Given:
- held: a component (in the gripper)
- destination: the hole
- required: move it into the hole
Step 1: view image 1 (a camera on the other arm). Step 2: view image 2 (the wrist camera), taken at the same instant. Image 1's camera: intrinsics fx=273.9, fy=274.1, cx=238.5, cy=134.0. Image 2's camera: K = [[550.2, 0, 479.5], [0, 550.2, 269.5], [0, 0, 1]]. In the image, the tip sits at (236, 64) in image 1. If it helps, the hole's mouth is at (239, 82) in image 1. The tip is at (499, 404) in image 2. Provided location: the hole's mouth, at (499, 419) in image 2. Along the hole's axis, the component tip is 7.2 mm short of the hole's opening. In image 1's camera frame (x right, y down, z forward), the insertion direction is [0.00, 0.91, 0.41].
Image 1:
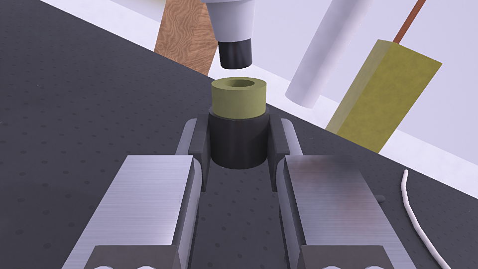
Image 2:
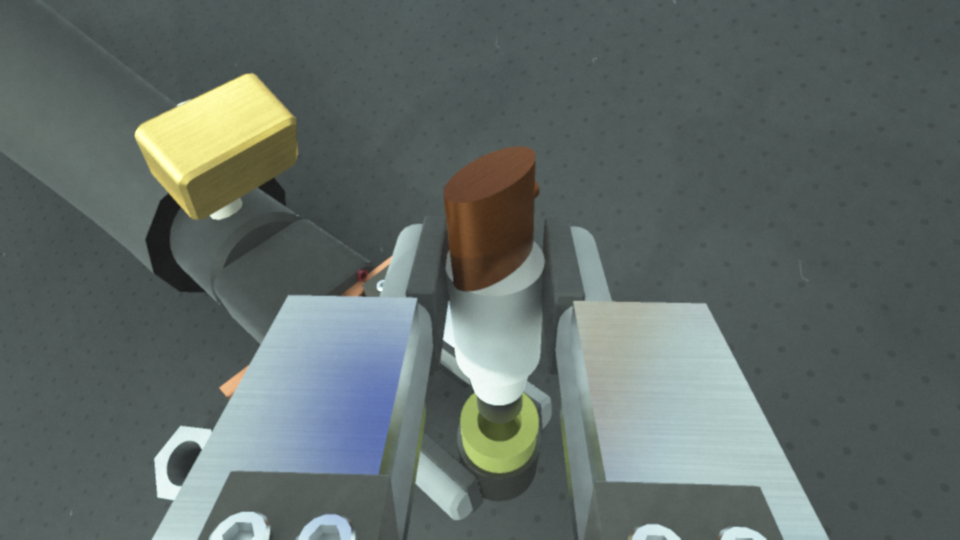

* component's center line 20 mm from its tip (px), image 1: (231, 7)
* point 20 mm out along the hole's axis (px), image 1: (239, 28)
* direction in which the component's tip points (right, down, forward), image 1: [0.08, 0.85, 0.51]
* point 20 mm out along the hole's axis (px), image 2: (500, 386)
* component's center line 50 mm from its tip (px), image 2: (494, 268)
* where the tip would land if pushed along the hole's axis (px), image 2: (499, 415)
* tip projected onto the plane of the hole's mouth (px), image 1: (236, 83)
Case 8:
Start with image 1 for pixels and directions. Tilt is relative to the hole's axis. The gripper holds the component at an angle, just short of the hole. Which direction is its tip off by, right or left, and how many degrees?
Right, 4.8 degrees
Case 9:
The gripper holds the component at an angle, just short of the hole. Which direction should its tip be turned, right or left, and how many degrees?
Left, 4.8 degrees
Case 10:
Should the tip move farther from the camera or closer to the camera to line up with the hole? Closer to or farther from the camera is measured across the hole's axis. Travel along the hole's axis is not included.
farther
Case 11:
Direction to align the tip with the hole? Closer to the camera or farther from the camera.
farther
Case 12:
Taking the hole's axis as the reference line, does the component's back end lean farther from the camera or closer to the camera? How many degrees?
closer, 6.5°
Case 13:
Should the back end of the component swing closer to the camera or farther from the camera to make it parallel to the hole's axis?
farther
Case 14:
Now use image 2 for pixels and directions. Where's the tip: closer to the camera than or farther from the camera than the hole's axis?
farther
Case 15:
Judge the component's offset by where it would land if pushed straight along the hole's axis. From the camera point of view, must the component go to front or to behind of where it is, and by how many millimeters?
To front, 1 mm
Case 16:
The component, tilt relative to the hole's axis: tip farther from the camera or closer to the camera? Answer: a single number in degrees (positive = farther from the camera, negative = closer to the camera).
-7.9
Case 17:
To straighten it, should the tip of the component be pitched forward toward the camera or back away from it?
The tip should be pitched back away from the camera.
